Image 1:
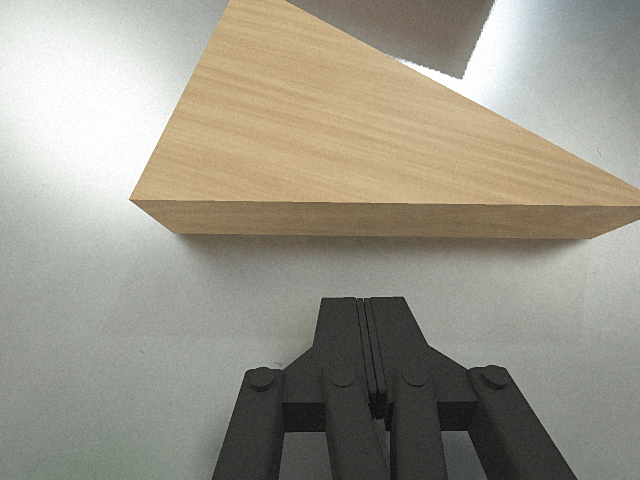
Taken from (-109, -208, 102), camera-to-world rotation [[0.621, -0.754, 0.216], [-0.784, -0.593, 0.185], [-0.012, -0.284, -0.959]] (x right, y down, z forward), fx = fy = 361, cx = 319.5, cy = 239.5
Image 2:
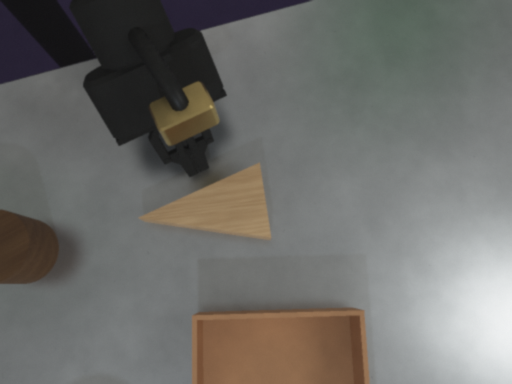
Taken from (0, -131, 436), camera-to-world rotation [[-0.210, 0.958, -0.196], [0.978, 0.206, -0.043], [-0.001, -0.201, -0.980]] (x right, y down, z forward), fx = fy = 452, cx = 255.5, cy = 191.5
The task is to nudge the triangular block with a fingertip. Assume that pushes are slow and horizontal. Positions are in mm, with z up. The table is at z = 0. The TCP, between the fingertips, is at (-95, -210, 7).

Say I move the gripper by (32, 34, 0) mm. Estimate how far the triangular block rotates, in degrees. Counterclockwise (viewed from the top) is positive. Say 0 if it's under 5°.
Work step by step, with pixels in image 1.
The push goes from (362, 310) to (333, 154).
In image 1, it goes mostly up.
The center of mass is at (335, 144). Projected to the push's height, it's at (334, 155).
The push's line passes through the center of mass.
Pushing up, through the center of mass, slides it with almost no turn.
Answer: 0

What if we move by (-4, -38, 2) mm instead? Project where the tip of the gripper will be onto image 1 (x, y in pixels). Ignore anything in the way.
(483, 425)

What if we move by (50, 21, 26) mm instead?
(430, 70)
